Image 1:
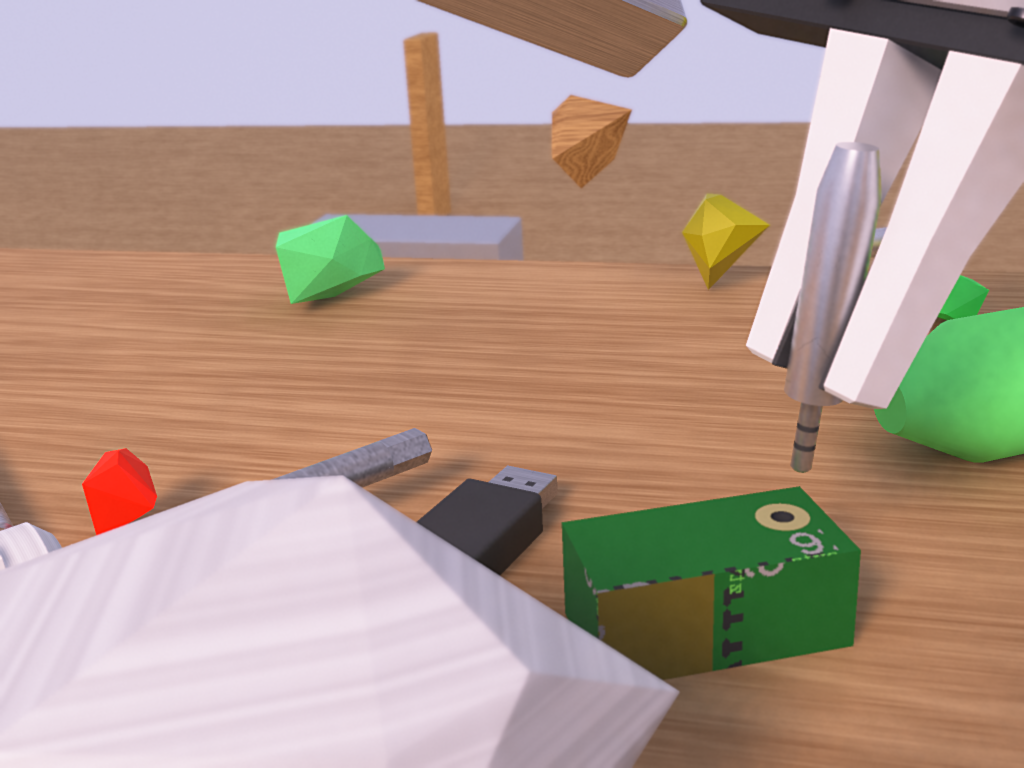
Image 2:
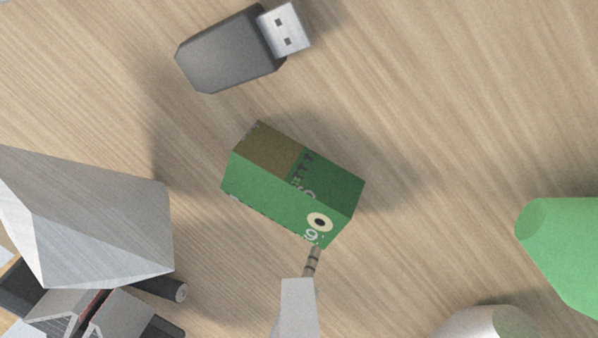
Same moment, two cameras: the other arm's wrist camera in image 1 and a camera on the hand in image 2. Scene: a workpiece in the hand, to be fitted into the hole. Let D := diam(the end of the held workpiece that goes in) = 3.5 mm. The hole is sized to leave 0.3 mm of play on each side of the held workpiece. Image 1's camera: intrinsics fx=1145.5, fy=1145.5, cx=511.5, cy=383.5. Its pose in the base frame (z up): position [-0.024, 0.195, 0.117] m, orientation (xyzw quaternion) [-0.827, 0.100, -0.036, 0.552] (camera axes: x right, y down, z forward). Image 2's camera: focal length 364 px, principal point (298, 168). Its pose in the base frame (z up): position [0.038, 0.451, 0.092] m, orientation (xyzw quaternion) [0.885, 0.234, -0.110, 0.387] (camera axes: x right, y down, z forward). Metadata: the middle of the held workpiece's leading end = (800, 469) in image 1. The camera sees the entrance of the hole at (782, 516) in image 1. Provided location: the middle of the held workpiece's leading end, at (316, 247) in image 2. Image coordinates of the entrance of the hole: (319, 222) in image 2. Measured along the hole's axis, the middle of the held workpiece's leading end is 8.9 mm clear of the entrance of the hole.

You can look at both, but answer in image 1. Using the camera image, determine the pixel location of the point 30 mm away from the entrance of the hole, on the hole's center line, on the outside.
(790, 352)
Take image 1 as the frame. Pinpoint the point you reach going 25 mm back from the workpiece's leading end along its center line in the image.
(824, 330)
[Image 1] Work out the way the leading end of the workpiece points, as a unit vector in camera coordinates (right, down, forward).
[-0.05, 0.91, 0.41]
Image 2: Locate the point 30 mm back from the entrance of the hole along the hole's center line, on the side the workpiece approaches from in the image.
(283, 300)
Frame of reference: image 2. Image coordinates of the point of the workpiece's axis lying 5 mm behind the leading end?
(312, 260)
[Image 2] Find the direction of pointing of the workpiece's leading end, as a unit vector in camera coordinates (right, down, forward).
[0.31, -0.70, 0.64]
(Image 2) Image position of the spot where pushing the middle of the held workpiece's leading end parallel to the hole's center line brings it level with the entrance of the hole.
(326, 226)
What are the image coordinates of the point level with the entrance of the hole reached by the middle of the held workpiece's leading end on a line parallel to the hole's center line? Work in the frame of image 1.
(797, 516)
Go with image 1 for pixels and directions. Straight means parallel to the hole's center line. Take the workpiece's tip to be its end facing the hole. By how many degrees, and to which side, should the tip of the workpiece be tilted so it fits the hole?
6° to the right
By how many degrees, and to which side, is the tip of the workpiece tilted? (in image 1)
6° to the left
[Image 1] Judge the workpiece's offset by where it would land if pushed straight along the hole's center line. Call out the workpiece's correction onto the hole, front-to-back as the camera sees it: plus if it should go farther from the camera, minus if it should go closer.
-0.7 mm
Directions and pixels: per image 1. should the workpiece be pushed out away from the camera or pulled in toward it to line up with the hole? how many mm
pulled in toward the camera, 0.7 mm
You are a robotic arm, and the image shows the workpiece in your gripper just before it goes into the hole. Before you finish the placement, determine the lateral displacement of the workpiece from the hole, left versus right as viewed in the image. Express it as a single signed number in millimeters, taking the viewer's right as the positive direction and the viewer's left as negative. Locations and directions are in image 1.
+2.5 mm
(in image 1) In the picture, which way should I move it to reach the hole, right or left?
left
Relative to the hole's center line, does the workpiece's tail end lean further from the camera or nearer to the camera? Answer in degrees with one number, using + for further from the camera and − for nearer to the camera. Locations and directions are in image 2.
+3
